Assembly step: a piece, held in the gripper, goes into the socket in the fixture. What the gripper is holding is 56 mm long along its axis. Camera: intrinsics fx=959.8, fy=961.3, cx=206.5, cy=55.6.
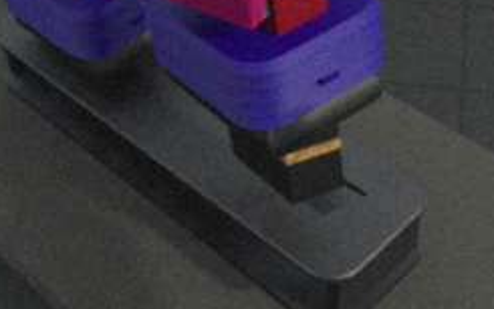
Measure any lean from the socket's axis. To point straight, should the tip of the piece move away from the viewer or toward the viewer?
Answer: away
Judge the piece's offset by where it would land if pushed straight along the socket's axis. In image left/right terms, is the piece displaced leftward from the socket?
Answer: Yes
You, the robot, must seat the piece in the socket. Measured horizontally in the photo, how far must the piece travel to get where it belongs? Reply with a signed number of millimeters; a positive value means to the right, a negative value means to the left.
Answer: +4 mm
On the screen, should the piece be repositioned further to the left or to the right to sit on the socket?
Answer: It should be repositioned further to the right.
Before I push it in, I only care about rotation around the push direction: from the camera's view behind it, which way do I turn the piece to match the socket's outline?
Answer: Counterclockwise
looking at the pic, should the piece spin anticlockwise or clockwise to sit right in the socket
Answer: anticlockwise
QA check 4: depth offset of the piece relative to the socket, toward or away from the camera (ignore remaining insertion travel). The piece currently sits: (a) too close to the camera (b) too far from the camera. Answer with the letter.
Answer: a
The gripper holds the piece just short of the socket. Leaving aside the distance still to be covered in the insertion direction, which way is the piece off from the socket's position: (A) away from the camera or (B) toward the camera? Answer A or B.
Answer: B
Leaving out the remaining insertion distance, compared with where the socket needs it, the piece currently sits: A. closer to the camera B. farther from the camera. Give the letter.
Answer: A
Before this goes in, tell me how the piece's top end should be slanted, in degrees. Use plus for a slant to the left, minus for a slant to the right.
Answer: -5°
